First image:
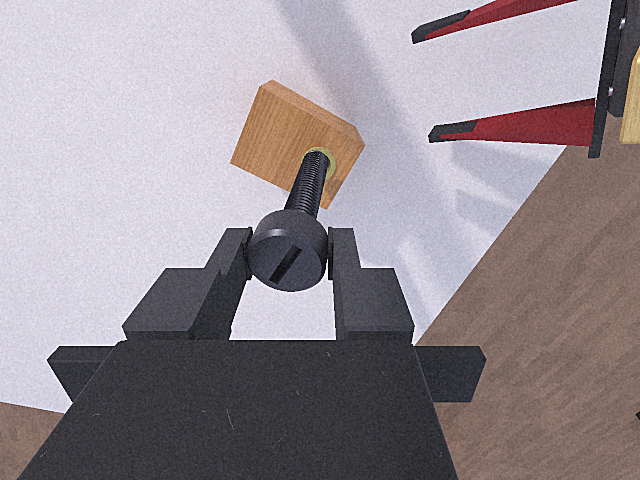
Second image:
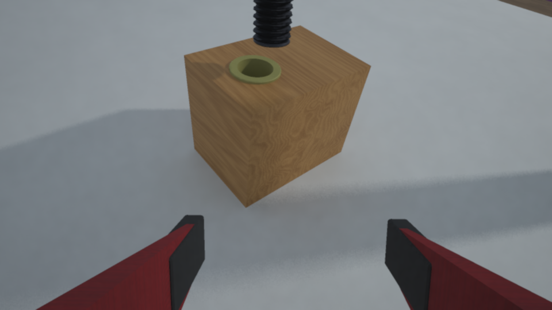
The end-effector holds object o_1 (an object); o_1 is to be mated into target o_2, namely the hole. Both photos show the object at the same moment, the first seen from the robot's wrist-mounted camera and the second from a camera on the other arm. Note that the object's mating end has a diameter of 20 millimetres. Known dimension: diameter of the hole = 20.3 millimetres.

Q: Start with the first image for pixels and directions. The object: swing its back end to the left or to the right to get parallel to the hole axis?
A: Right

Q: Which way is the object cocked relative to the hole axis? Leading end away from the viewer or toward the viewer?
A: Toward

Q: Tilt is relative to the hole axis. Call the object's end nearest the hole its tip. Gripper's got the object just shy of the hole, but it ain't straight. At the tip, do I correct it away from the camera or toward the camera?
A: Away

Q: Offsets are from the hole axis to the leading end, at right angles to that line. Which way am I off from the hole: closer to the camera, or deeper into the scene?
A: Closer to the camera.

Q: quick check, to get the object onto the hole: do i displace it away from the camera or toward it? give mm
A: away from the camera, 7 mm

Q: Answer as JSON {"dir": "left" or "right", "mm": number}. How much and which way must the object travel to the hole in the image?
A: {"dir": "right", "mm": 2}

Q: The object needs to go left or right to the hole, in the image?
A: Right

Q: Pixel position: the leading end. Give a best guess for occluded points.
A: (315, 162)

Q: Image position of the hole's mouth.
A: (318, 165)

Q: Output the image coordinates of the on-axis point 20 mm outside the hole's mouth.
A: (318, 173)

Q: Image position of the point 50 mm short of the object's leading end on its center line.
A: (306, 192)

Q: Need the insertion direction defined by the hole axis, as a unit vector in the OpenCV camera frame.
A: [0.00, -0.51, 0.86]

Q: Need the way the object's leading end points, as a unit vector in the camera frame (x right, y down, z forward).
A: [0.11, -0.59, 0.80]

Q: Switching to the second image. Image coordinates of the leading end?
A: (271, 42)

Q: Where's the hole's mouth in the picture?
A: (255, 67)

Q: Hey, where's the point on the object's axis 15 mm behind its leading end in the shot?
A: (272, 11)

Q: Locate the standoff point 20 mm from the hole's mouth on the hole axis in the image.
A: (257, 32)

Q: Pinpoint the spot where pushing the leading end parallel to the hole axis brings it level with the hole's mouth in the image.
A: (268, 69)

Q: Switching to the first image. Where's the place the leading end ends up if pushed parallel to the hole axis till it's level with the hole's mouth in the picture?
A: (315, 156)
